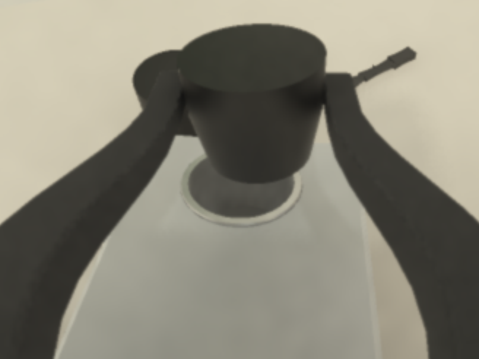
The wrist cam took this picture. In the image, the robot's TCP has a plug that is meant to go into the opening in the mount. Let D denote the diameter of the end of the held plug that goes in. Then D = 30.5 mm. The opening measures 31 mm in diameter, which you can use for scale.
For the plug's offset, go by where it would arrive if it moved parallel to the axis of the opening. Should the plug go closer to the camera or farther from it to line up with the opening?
Farther
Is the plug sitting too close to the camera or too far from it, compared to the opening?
Too close
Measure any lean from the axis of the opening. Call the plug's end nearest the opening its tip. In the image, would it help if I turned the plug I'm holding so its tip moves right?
No
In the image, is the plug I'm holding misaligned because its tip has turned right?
Yes
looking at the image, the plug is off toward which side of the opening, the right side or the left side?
the right side
